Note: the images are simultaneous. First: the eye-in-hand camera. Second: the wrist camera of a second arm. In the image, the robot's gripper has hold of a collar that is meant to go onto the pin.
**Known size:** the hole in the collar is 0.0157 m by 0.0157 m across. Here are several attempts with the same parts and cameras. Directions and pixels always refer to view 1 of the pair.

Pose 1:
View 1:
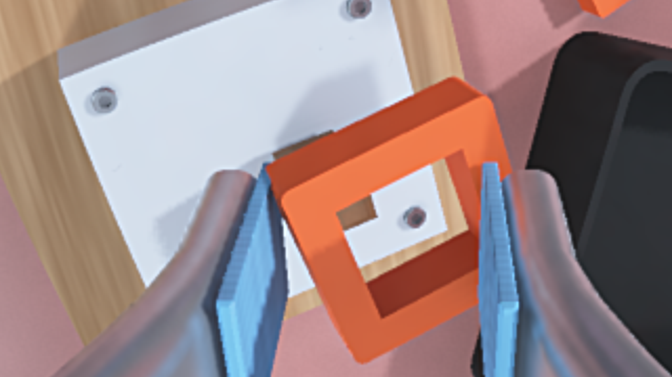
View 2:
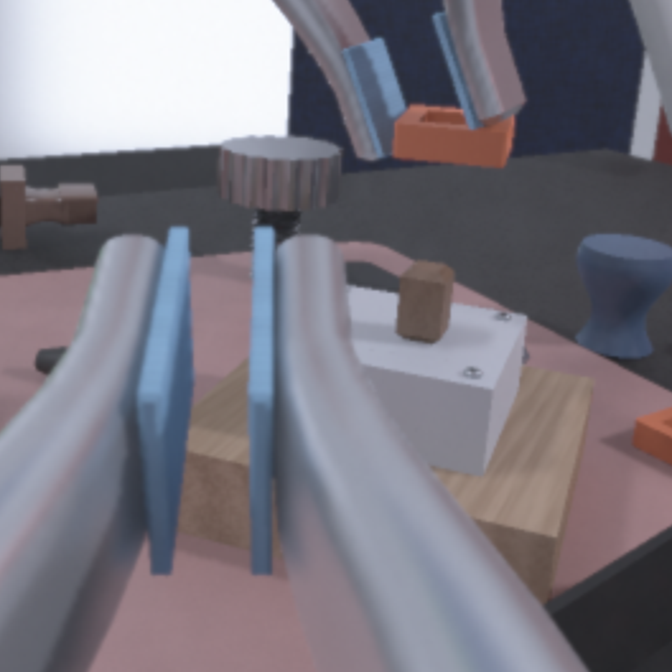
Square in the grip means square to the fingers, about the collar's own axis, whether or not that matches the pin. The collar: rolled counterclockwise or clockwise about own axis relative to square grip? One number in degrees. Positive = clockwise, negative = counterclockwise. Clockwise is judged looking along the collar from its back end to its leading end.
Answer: -18

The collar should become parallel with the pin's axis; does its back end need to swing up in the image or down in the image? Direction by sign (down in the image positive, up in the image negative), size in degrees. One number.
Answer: -2

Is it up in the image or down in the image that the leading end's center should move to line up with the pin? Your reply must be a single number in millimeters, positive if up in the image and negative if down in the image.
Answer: -10.9
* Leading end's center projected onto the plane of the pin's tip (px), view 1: [329, 139]

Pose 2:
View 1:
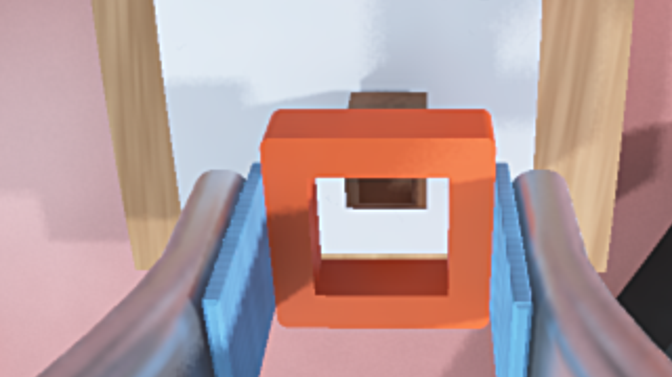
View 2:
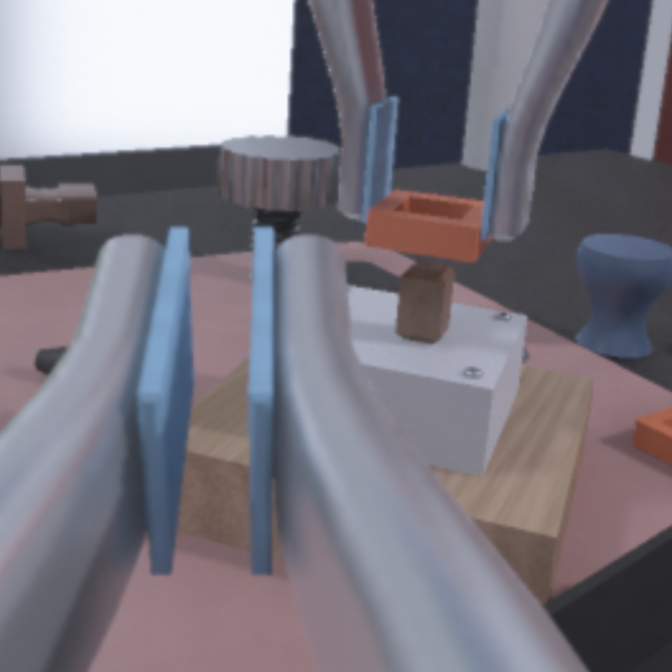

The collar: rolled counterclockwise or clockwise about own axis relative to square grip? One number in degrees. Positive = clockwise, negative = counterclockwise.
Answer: 0

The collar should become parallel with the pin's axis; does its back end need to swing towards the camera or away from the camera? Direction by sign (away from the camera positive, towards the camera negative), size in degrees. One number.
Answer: 0

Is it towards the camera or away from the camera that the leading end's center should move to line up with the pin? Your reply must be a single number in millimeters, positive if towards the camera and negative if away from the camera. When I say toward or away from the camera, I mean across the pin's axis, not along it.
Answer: 0.0
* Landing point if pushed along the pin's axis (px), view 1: [384, 180]

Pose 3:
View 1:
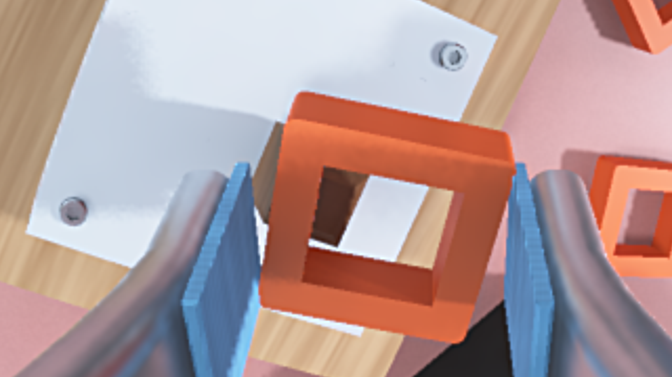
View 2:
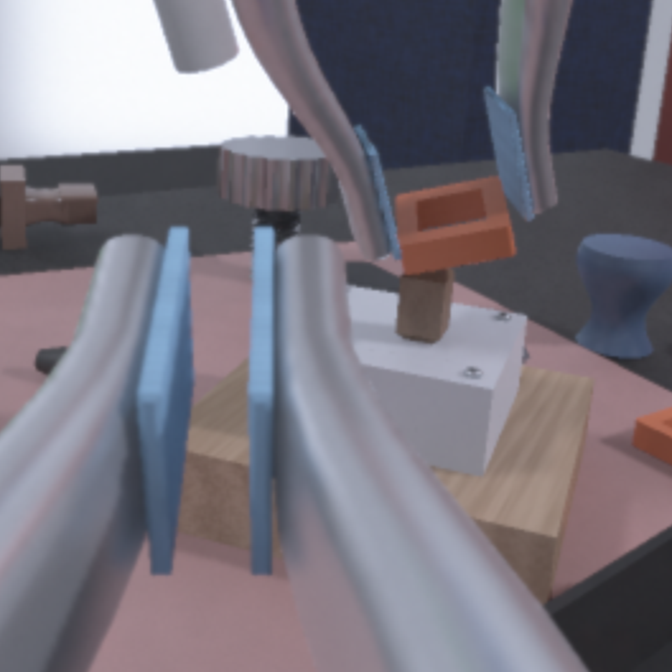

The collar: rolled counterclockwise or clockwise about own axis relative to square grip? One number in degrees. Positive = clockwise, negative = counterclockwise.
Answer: 13

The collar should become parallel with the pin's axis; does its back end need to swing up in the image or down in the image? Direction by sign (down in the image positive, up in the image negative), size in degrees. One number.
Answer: -10

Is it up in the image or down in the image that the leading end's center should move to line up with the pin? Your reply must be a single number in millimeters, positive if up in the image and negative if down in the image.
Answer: -1.4
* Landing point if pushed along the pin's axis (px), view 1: [369, 188]

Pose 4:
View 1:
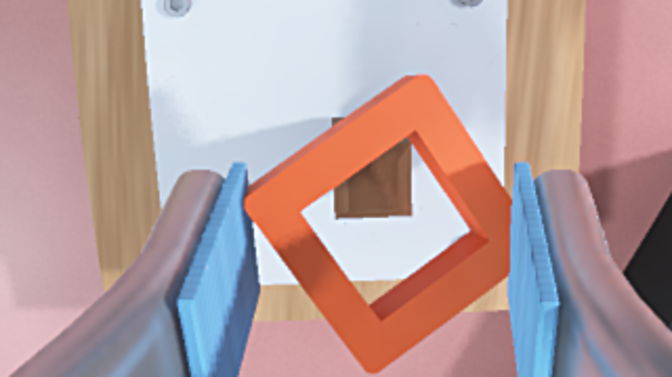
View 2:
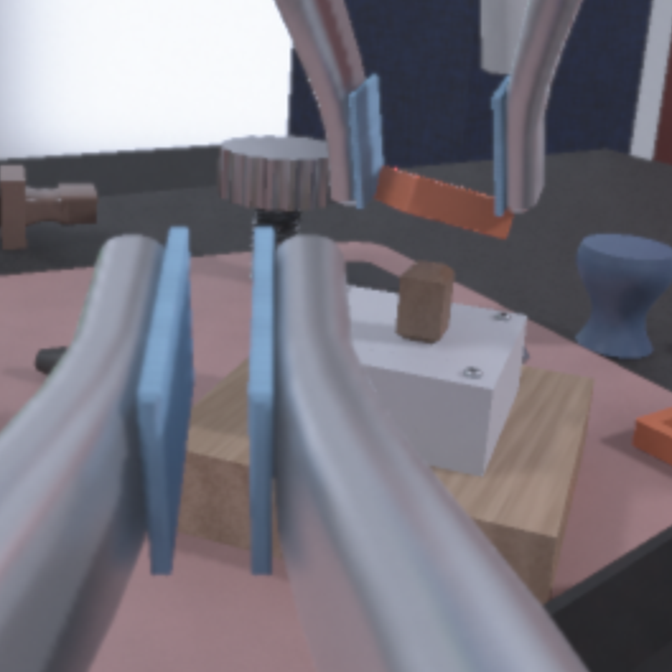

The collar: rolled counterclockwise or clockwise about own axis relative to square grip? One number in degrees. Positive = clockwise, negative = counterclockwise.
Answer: -34

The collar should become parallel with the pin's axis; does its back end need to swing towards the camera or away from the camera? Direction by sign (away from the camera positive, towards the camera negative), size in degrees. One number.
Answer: 12

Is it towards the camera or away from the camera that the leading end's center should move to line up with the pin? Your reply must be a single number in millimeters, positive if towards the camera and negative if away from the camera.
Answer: -0.2
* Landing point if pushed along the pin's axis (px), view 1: [379, 184]
